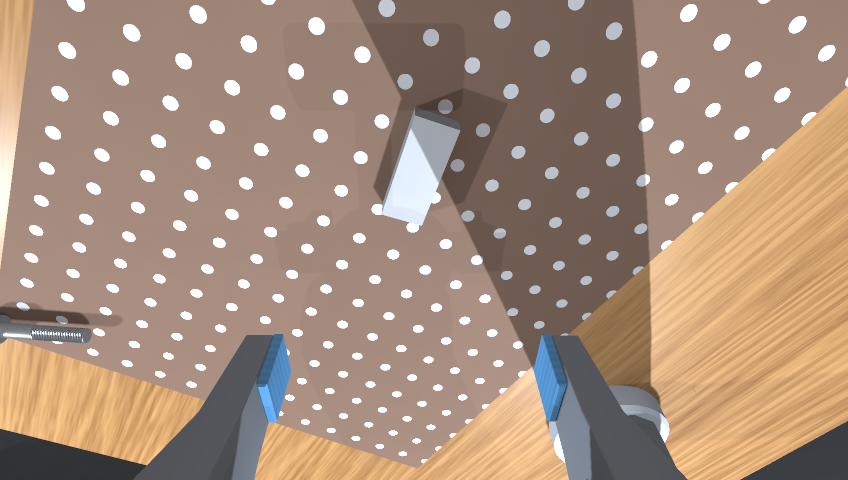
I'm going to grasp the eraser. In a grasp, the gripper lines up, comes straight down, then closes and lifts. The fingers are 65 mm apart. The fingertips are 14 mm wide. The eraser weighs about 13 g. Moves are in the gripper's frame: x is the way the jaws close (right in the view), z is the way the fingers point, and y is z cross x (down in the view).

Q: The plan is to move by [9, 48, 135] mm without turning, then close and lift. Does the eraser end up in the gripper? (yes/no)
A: no

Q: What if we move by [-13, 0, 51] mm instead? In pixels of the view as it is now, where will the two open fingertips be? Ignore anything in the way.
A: [283, 241] and [468, 242]

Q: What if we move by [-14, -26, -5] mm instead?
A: [198, 288] and [496, 289]

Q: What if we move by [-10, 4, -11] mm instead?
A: [238, 397] and [505, 397]

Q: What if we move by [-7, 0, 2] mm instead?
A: [261, 347] and [508, 347]

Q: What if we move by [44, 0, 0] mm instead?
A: [457, 352] and [702, 352]

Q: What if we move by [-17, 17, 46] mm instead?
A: [276, 286] and [455, 287]
